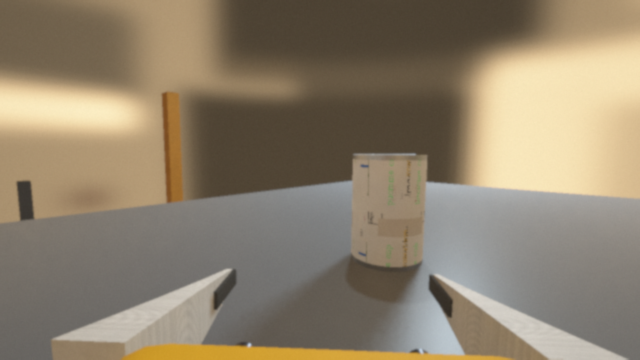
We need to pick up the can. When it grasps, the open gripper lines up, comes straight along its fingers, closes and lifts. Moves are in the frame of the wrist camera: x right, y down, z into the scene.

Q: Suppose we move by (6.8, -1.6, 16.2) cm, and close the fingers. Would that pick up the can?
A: Yes.

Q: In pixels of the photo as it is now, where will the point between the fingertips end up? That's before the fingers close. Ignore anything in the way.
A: (391, 208)
